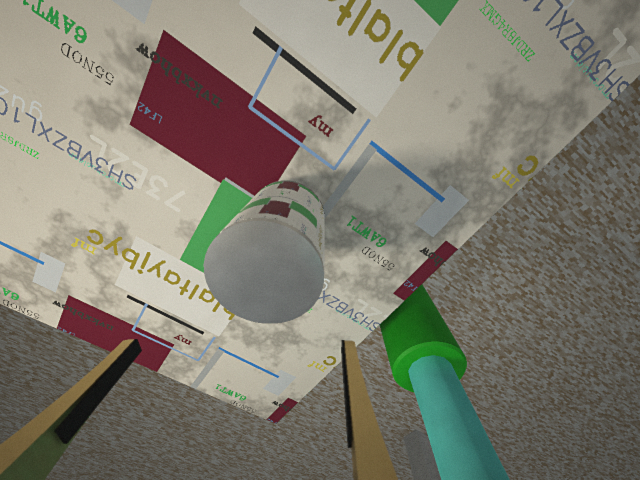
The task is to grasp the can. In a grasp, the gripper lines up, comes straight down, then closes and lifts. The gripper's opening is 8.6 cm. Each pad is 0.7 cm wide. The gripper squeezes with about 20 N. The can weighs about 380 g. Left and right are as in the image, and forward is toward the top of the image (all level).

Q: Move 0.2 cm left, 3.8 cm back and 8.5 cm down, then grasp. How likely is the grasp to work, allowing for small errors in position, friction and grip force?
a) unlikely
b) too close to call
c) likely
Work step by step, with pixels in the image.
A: Open fingertips: (221, 296) and (331, 296)
Their height above the table: 8.0 cm
Way in: clear.
The fingers overlap it by 3.0 cm from their tips.
They meet a corner or a slope.
That's too steep for friction to hold.
Answer: a

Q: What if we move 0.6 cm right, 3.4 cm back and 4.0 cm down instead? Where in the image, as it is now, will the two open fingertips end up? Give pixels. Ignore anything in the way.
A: (206, 335) and (345, 336)

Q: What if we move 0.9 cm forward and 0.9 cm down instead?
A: (147, 314) and (340, 315)

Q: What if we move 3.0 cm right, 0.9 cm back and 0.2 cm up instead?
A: (211, 362) and (410, 364)

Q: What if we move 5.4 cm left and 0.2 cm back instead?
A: (18, 345) and (214, 346)

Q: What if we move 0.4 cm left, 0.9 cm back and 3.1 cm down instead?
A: (174, 311) and (330, 312)

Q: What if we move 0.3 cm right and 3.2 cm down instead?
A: (183, 298) and (343, 298)

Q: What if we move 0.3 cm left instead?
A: (133, 344) and (334, 345)
